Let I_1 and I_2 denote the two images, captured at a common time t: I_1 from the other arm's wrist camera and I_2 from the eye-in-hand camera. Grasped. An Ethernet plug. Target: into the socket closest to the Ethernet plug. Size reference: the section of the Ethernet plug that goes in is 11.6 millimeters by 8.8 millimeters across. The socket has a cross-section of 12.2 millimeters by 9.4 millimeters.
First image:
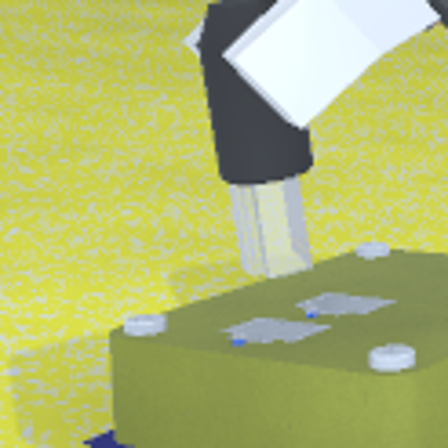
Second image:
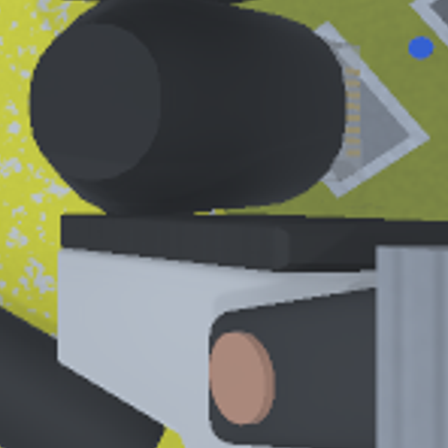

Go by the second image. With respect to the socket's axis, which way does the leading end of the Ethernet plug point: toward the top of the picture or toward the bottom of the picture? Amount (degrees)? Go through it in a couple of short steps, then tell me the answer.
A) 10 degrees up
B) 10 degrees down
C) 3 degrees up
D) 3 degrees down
Leading end at (321, 114)
30 mm back along its center line: (172, 106)
If it were straight, that would be at (225, 81)
The difference has a component of 20.9 px toward the bottom of the picture
At about 14.17 px/mm, that's 20.9 / 14.17 = 1.5 mm
Its rear end leans asin(1.5 / 30) = 3° that way, so its leading end points toward the top of the picture
Answer: C

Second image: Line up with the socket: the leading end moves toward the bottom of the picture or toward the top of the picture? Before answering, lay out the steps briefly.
Leading end at (321, 114), socket at (332, 109)
Gap along the axis ≈ 10.2 mm
Pushed straight in, it lands at (344, 122)
Its miss has a component of 14.1 px toward the bottom of the picture
Scale that way ≈ 10.36 px/mm
Offset = 14.1 / 10.36 = 1.4 mm
Answer: up

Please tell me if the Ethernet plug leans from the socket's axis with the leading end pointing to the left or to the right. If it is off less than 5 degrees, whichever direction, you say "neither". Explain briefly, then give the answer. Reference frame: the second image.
Leading end at (321, 114)
30 mm back along its center line: (172, 106)
If it were straight, that would be at (225, 81)
The difference has a component of 54.1 px to the left
At about 14.87 px/mm, that's 54.1 / 14.87 = 3.6 mm
Its rear end leans asin(3.6 / 30) = 7° that way, so its leading end points to the right
Answer: right

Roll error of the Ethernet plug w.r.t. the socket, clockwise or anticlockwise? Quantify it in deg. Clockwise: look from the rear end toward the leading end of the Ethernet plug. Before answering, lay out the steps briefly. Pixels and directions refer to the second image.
Across its leading end, its midline runs from (320, 49) to (321, 179)
Matched to the socket, that would run from (280, 64) to (363, 166)
So it's rolled about 36° clockwise
Answer: clockwise, 36 degrees

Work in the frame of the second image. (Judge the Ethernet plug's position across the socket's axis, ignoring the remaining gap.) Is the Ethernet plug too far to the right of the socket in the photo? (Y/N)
Y

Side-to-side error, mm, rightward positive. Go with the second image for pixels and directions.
1.0 mm

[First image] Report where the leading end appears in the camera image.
(281, 266)

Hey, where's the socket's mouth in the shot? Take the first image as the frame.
(276, 329)

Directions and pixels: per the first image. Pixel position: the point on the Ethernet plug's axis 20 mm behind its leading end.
(262, 141)

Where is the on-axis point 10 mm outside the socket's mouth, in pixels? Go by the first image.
(273, 266)

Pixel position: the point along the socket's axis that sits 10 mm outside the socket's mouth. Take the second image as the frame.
(309, 100)

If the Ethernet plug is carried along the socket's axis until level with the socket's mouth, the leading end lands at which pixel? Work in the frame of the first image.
(284, 330)
